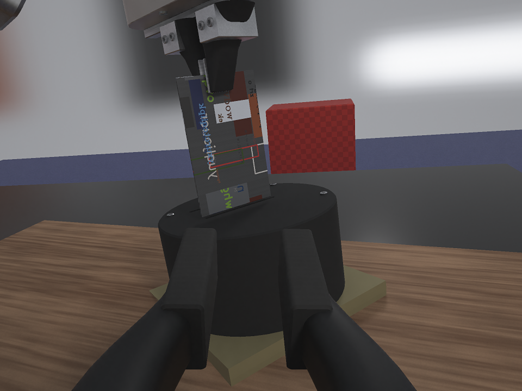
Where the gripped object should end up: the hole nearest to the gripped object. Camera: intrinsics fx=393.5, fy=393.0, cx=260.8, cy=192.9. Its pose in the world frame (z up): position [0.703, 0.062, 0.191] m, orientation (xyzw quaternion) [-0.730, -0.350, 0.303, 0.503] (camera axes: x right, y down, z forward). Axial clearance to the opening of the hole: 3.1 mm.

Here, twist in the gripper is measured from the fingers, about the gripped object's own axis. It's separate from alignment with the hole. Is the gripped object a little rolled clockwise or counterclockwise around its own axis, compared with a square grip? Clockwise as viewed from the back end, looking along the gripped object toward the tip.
Clockwise

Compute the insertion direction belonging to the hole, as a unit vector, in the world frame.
[0.09, 0.00, -1.00]

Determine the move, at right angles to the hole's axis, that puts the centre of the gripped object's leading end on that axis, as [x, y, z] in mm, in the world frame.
[-5.7, 5.7, -0.5]

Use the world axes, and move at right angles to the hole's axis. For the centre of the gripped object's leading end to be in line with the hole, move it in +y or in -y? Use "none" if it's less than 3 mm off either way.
+y

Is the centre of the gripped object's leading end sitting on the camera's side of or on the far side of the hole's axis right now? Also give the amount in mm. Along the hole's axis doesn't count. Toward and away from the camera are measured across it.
Unclear from this view: probably between 12.0 mm to the camera's side and 1.0 mm to the camera's side. I'd look again from closer, or from another side.

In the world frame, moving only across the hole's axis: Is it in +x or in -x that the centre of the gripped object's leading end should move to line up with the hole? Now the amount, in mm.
5.7 mm -x

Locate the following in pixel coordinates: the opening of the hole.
[241, 206]

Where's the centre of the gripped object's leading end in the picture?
[238, 206]

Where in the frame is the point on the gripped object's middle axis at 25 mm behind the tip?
[232, 169]

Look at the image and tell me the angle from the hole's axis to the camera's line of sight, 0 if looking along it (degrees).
75

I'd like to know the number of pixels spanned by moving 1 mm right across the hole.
1.5

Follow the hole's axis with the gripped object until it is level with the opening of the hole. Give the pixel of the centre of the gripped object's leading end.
[238, 210]
